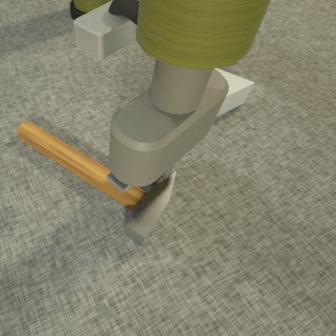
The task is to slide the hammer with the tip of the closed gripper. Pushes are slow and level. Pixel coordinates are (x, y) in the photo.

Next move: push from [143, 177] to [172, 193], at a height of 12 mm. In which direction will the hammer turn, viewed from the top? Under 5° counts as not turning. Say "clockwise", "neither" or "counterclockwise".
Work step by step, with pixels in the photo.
In the photo, it goes mostly right.
The center of mass is at [141, 203].
The push's line passes above the center of mass.
Pushing right, above the center of mass, turns it clockwise.
Answer: clockwise
